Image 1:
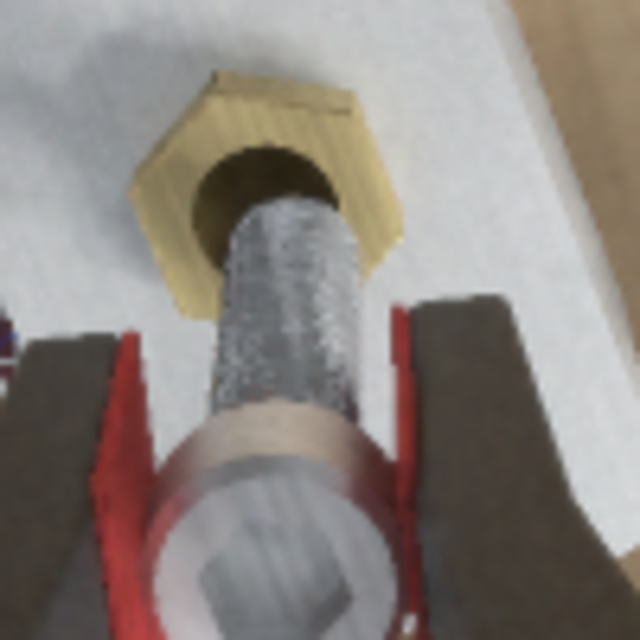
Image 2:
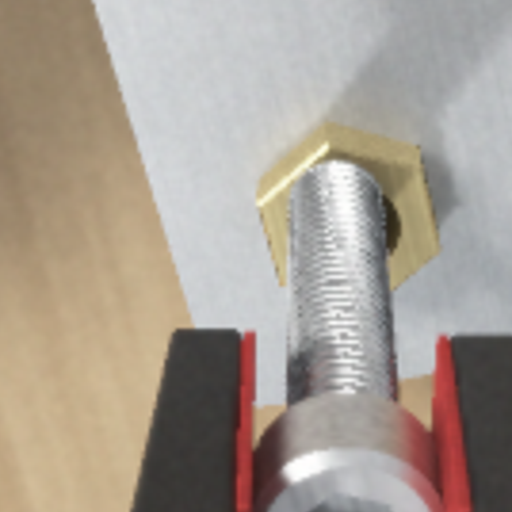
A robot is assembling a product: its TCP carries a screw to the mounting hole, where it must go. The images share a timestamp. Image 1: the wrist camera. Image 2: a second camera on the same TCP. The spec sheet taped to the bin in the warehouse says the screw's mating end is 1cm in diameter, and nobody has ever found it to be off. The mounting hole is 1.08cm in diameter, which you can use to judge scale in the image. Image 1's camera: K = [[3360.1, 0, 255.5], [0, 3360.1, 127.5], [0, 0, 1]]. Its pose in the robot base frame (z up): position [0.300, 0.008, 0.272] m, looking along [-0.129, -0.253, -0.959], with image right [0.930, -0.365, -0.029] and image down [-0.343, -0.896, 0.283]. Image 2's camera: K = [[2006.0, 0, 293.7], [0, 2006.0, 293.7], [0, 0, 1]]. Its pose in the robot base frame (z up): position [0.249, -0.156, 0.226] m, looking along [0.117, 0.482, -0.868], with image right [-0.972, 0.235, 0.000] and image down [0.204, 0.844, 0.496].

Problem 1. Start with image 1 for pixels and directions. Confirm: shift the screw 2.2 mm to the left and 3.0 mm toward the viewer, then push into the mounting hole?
Yes. It's already straight, so go ahead.

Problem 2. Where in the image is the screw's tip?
(293, 258)

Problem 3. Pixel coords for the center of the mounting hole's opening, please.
(266, 216)

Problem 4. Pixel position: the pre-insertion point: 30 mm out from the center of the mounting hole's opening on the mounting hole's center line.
(254, 362)

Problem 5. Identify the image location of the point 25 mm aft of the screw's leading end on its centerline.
(286, 381)

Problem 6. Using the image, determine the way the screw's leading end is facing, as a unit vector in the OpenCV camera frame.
[0.03, -0.28, 0.96]

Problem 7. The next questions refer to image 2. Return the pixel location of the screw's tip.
(335, 201)

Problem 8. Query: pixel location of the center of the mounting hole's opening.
(349, 229)

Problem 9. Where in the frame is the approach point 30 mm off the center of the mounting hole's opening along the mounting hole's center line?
(357, 383)

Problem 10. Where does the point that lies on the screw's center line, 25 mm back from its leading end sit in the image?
(339, 325)

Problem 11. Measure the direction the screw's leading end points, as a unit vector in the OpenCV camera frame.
[0.00, -0.50, 0.87]

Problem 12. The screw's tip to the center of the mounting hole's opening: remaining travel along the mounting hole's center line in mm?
0.2 mm

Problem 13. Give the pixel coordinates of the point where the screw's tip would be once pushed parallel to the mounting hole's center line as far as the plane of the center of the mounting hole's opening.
(335, 200)

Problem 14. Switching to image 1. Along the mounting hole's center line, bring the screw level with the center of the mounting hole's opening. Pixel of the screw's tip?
(293, 257)
